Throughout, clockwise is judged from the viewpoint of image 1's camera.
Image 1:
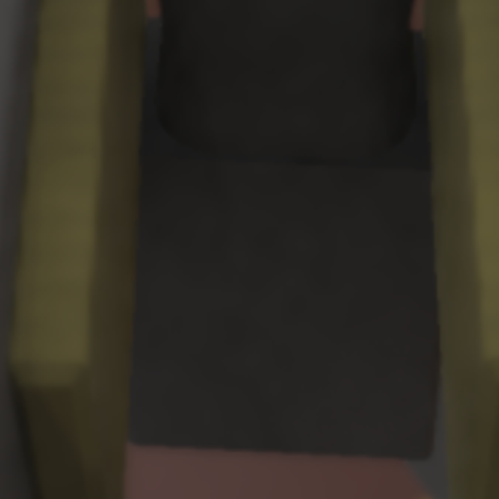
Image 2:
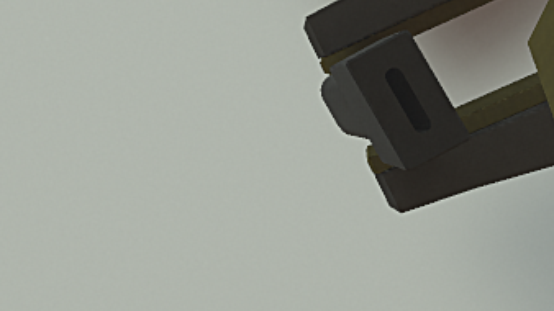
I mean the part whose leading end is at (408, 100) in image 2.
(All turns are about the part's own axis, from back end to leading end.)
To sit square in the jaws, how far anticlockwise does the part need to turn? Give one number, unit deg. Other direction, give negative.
+4.0
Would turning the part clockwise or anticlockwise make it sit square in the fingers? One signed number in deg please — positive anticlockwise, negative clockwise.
+4.0
